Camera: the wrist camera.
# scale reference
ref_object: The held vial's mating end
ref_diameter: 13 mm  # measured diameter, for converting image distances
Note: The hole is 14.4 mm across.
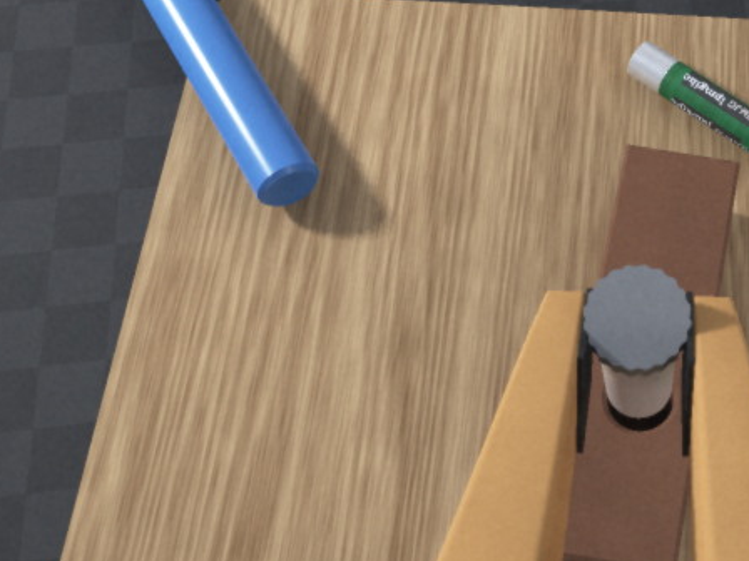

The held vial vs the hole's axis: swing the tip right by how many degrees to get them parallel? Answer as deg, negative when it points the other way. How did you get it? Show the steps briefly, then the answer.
Tip at [639, 385]
50 mm back along its center line: [637, 329]
If it were straight, that would be at [641, 287]
The difference has a component of 2.5 px left
At about 6.35 px/mm, that's 2.5 / 6.35 = 0.4 mm
Its top leans asin(0.4 / 50) = 0° that way
So: 0

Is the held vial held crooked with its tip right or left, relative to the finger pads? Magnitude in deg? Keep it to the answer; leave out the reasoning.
0°

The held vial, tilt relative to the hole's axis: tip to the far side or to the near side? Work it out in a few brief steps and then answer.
If it were straight, the held vial would be seen about 18° from end-on
It's seen about 10° from end-on
Its top leans 18 - 10 = 8° to the near side, so its tip points to the far side
So: far side

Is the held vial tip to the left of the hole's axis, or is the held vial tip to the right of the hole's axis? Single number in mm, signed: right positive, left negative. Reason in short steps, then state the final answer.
Tip at [639, 385], hole at [640, 397]
Gap along the axis ≈ 20.2 mm
Pushed straight in, it lands at [638, 415]
Its miss has a component of 1.7 px left
Scale that way ≈ 4.68 px/mm
Offset = 1.7 / 4.68 = 0.4 mm
So: -0.4

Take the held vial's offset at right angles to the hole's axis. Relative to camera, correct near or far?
Far

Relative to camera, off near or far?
Near
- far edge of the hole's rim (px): [641, 365]
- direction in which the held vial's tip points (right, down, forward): [-0.03, 0.30, 0.95]
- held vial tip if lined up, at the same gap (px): [641, 366]
